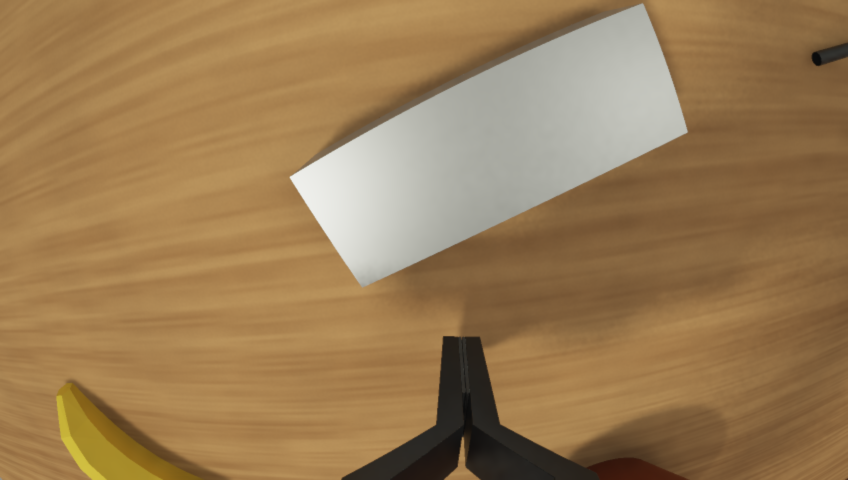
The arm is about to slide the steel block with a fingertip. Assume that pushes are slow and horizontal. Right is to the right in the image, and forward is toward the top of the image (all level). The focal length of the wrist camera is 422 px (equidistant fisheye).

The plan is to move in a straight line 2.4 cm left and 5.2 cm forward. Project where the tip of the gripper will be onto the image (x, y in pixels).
(359, 180)

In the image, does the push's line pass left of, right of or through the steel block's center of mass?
Left of it

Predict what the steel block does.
It slides, and turns clockwise by about 30° (seen from above).
